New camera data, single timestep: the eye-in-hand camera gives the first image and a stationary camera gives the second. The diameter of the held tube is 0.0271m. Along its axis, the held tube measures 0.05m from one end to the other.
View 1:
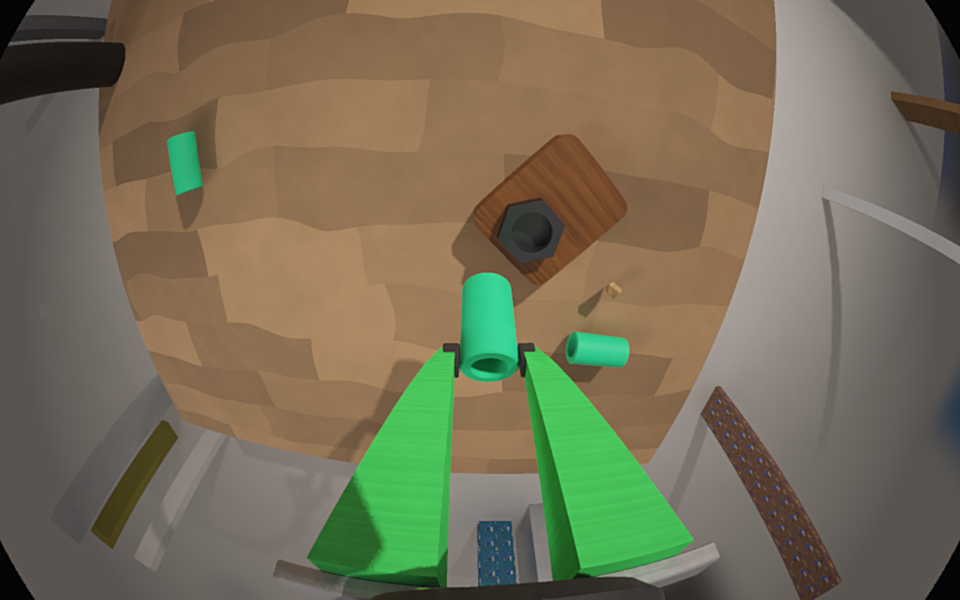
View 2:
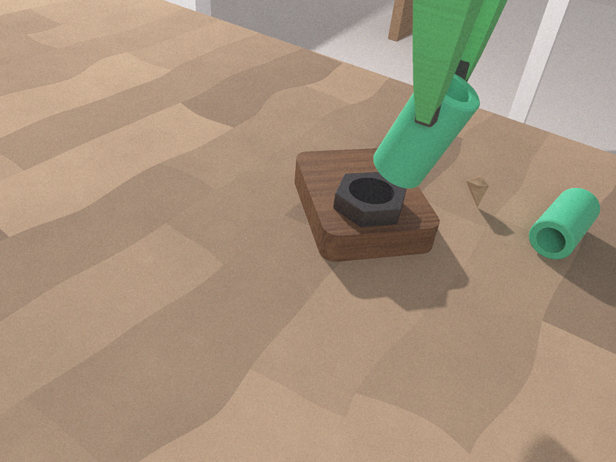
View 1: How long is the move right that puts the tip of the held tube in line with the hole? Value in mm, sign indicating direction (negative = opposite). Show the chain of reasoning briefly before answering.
Tip at [486, 291], hole at [532, 232]
Gap along the axis ≈ 40.4 mm
Pushed straight in, it lands at [484, 264]
Its miss has a component of 55.4 px left
Scale that way ≈ 1.54 px/mm
Offset = 55.4 / 1.54 = 36.0 mm
So: 36.0
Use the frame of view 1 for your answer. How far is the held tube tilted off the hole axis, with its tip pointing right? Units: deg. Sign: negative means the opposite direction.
6
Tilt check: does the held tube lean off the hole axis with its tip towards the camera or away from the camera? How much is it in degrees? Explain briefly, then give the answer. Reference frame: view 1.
If it were straight, the held tube would be seen about 26° from end-on
It's seen about 45° from end-on
Its rear end leans 45 - 26 = 19° away from the camera, so its tip points towards the camera
So: towards, 19°
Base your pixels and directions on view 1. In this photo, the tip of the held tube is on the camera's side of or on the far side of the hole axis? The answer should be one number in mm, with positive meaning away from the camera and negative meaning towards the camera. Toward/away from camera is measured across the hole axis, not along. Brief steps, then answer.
View 1: tip at [486, 291], hole at [532, 232]
View 2: tip at [398, 167], hole at [371, 190]
Let g be the gap along the axis, d the offset away from view 1's camera, and s the offset to the right in view 1
s ≈ -36.0 mm
In view 1 it looks 14.1 mm out along the axis: 0.32 g + 0.92 d + 0.25 s = 14.1
In view 2 it looks 13.3 mm out along the axis: 0.83 g - 0.01 d + 0.56 s = 13.3
Solving: g = 40.4 mm, d = 11.0 mm
So: 11.0
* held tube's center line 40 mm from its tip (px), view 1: [488, 351]
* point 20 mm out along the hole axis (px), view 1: [537, 242]
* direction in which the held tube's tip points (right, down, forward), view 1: [-0.01, -0.72, 0.69]
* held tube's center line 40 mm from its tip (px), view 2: [441, 105]
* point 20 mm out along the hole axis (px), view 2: [377, 161]
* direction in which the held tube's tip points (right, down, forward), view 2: [-0.36, 0.60, 0.71]
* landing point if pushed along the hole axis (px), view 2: [384, 230]
